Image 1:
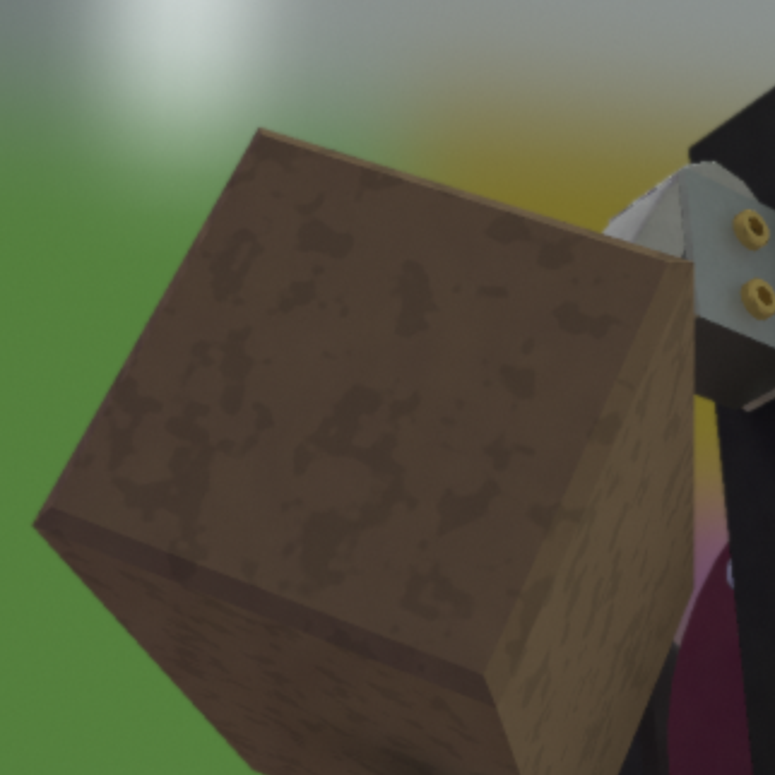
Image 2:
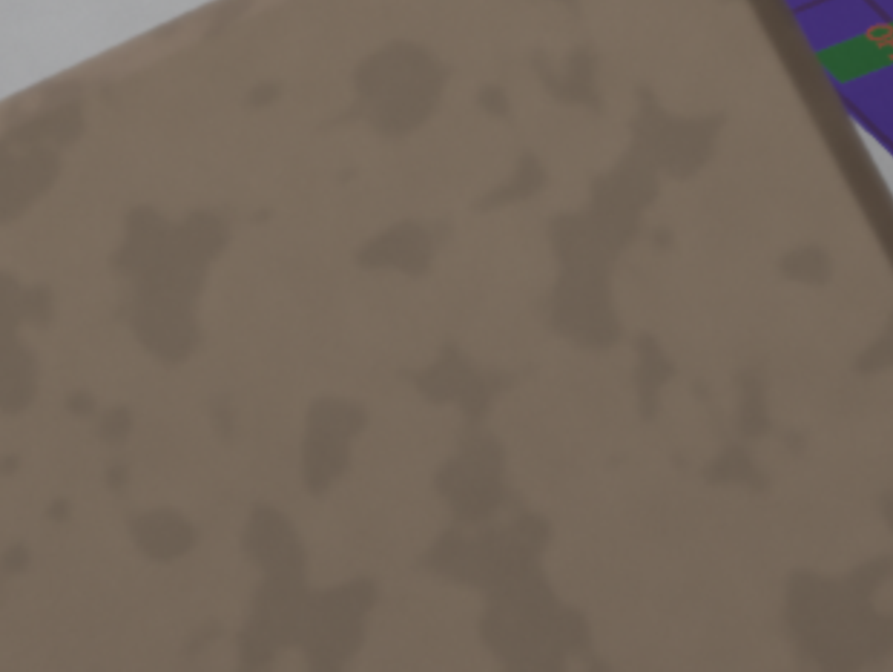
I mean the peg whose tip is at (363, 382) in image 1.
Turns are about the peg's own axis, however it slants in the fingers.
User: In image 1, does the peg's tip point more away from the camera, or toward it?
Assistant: toward
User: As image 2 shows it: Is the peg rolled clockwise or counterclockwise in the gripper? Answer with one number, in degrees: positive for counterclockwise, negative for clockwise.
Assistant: +26
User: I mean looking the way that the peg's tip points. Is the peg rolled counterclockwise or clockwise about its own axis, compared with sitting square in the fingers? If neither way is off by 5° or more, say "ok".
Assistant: counterclockwise
